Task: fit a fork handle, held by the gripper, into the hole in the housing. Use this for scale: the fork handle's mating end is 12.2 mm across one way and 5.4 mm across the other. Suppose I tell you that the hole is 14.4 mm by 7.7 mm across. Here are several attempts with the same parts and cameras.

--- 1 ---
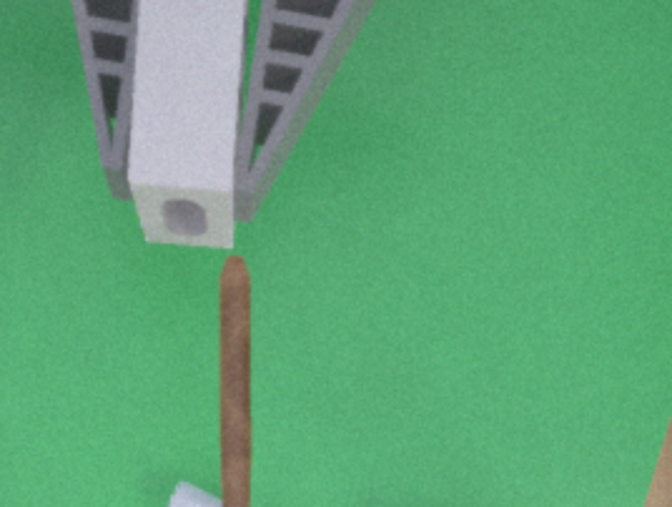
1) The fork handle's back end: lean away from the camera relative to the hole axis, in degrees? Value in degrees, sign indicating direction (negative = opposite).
-4
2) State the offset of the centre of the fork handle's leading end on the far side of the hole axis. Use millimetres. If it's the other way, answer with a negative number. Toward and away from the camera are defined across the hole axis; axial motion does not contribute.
0.3
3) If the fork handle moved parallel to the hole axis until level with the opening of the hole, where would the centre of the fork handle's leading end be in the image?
(237, 225)

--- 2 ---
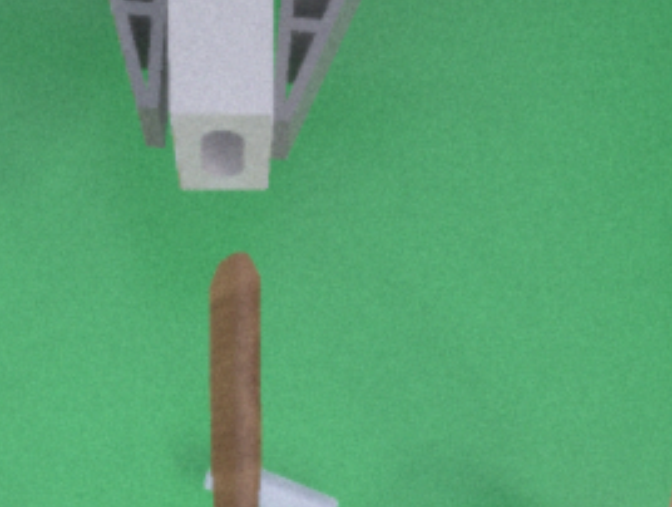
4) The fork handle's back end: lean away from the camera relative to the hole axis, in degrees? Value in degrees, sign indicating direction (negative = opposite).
1
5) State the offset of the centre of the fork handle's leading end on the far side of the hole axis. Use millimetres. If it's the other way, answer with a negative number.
0.0
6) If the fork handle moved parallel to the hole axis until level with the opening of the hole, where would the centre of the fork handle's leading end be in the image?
(233, 155)

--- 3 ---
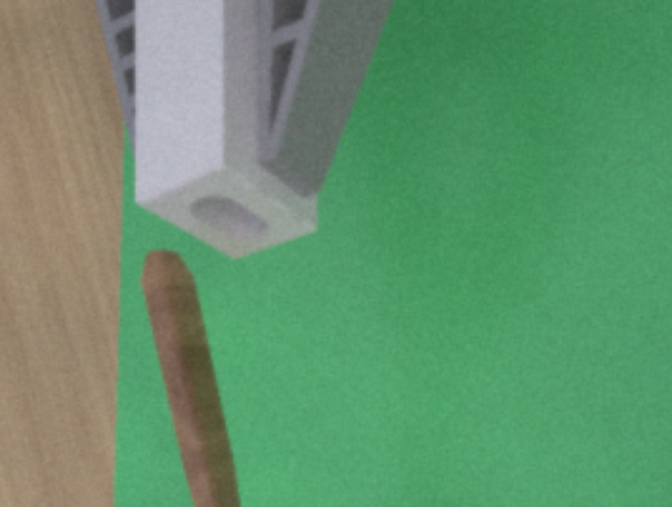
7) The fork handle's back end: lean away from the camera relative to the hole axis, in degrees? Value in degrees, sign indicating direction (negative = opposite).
11
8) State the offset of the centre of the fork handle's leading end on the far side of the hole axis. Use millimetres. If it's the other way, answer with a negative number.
8.2
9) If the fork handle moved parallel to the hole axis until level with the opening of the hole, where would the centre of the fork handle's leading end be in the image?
(162, 242)

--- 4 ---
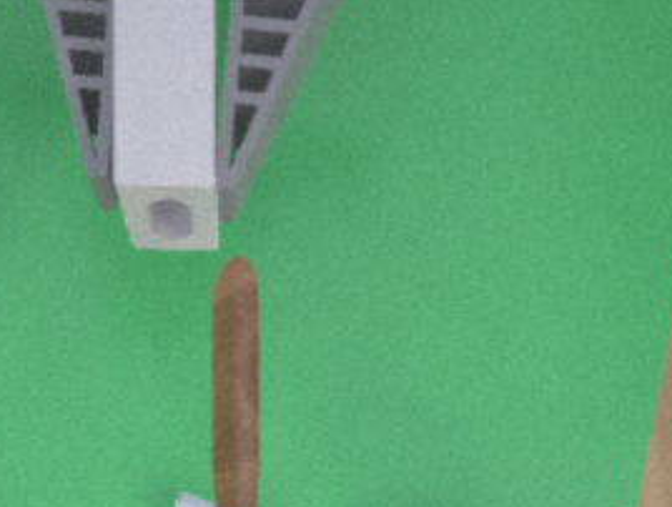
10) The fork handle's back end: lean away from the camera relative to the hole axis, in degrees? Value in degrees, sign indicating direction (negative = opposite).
0
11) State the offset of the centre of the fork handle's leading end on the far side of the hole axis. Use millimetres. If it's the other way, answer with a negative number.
-2.8
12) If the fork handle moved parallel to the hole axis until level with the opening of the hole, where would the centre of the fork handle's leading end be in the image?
(234, 213)

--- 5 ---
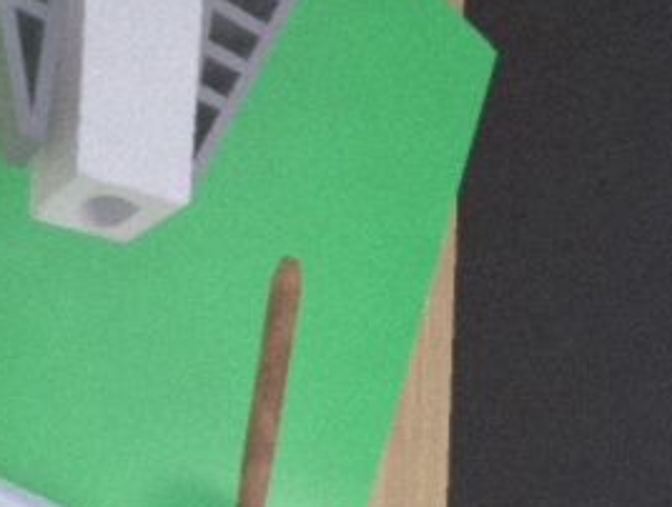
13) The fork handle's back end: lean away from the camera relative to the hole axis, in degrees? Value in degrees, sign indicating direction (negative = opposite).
-5
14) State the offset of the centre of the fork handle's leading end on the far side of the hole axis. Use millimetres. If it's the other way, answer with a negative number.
14.6
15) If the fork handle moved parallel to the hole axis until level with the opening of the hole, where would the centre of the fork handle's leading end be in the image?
(289, 261)

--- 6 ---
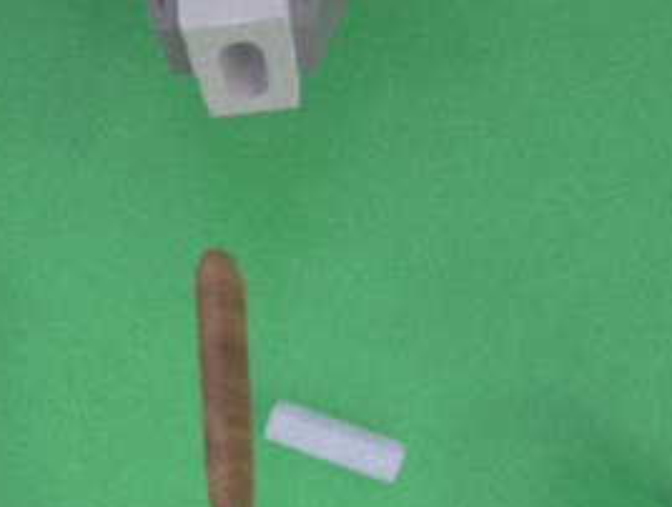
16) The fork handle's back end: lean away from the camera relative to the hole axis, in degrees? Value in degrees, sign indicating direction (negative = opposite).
4
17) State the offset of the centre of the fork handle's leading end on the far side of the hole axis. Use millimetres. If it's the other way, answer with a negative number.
1.9
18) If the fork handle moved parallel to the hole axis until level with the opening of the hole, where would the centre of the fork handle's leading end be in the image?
(214, 79)

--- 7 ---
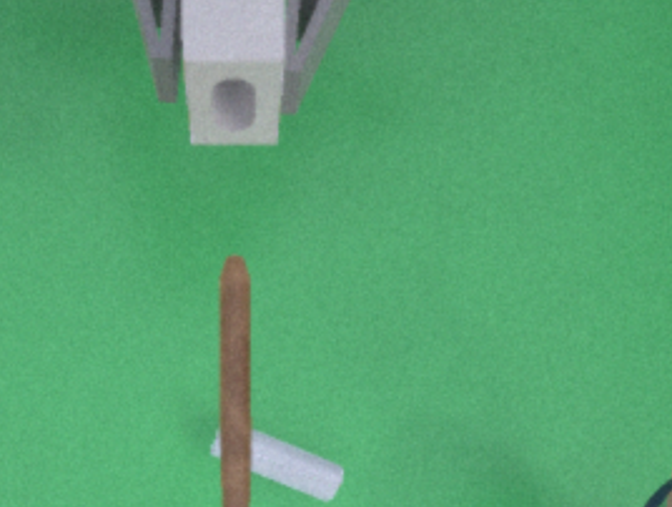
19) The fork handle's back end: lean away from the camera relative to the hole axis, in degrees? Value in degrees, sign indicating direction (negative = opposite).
0
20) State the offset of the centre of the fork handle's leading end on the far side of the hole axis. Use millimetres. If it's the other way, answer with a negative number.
0.0
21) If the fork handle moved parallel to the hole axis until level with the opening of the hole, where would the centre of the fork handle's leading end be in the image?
(233, 106)

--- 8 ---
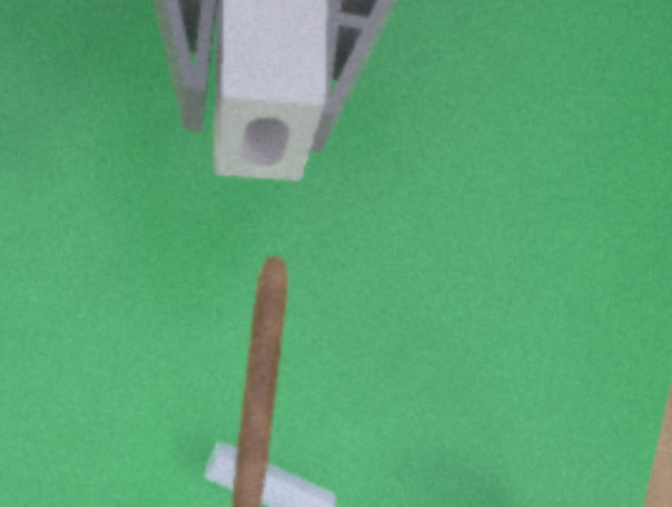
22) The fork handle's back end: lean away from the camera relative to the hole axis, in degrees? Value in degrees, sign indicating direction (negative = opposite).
0
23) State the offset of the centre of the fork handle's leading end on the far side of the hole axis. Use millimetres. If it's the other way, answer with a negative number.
1.1
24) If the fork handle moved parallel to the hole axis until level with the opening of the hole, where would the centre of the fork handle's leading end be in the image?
(276, 146)
